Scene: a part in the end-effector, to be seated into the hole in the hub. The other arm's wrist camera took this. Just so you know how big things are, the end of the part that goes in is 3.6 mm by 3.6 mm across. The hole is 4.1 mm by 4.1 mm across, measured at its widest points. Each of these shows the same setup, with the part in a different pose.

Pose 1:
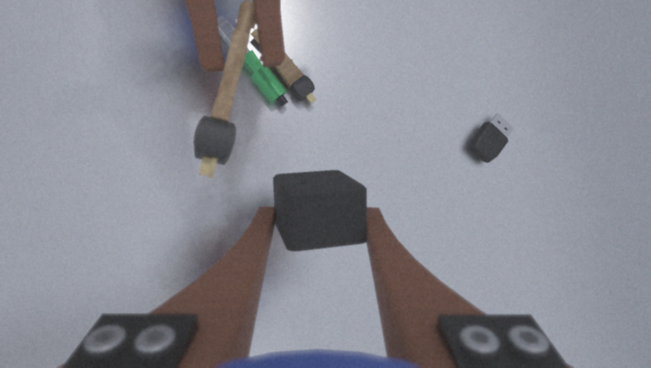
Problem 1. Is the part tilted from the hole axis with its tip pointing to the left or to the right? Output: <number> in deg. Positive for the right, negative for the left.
-16
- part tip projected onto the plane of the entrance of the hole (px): [208, 204]

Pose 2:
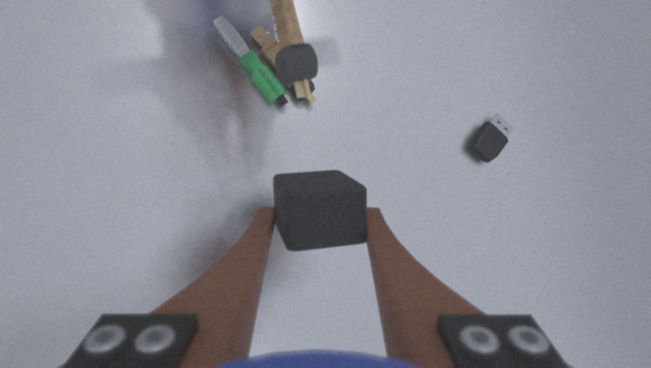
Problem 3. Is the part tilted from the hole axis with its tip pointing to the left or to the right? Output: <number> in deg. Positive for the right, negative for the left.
11
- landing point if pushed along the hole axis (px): [306, 184]

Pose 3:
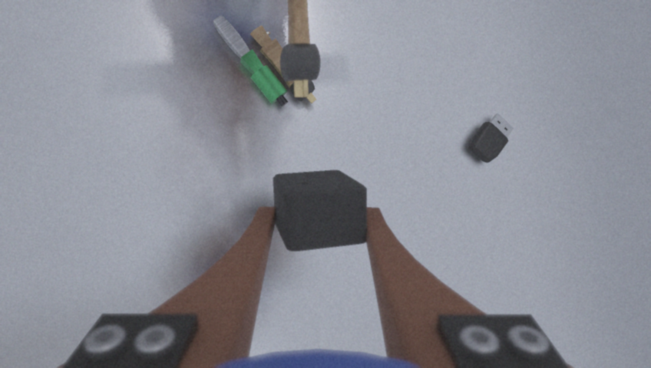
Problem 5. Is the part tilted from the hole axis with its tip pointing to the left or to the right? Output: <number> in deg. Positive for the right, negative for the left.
0
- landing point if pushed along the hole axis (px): [304, 186]
